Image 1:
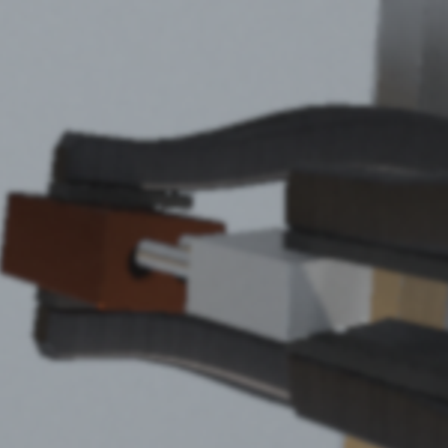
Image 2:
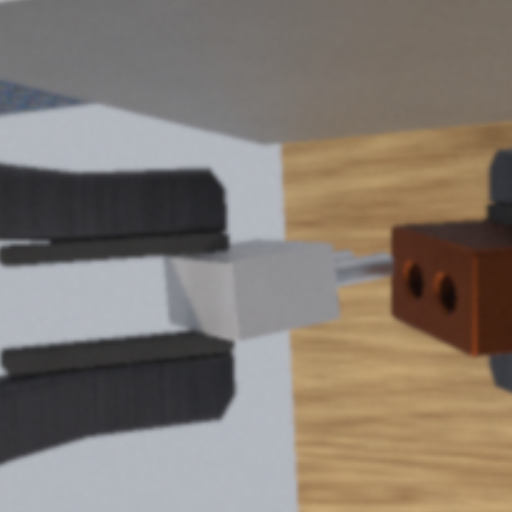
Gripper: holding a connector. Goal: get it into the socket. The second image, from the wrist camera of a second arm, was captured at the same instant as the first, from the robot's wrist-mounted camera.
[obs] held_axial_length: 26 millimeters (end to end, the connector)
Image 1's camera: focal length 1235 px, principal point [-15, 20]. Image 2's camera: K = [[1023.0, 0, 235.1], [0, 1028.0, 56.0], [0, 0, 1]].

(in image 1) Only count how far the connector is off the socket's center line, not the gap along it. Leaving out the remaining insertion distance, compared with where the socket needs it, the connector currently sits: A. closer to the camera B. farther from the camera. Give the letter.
A
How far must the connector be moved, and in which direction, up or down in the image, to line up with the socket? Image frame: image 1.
1.9 mm down
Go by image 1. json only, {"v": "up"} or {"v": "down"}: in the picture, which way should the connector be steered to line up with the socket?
{"v": "down"}
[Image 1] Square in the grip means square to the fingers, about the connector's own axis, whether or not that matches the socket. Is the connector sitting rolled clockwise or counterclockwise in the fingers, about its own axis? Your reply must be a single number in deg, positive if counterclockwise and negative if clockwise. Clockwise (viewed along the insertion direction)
-1
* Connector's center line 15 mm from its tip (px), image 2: [274, 280]
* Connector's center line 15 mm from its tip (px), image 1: [255, 273]
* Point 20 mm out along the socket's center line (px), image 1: [262, 288]
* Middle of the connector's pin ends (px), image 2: [367, 263]
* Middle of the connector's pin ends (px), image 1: [165, 249]
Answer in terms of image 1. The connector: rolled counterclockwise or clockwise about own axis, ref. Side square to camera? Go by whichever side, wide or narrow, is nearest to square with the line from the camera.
Counterclockwise
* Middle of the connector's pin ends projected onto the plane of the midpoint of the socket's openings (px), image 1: [138, 243]
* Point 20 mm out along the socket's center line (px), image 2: [288, 299]
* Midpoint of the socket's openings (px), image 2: [428, 287]
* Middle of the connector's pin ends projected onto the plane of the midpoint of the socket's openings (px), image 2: [408, 259]
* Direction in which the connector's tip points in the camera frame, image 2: [0.85, -0.04, 0.52]
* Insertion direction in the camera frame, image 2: [0.94, 0.00, 0.34]
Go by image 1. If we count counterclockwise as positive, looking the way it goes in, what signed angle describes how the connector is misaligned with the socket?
7°
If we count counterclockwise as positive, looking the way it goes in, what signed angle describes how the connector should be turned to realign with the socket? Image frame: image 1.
-7°
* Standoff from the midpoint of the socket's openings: 6.4 mm
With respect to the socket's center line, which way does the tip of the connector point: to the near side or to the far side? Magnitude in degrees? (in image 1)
12 degrees to the near side
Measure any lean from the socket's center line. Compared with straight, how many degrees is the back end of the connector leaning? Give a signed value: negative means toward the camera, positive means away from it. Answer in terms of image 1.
+12°
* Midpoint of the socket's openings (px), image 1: [166, 263]
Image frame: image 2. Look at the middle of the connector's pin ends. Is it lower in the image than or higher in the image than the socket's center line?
Higher
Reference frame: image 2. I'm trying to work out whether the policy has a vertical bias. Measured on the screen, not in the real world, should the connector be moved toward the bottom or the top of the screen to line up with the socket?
Bottom
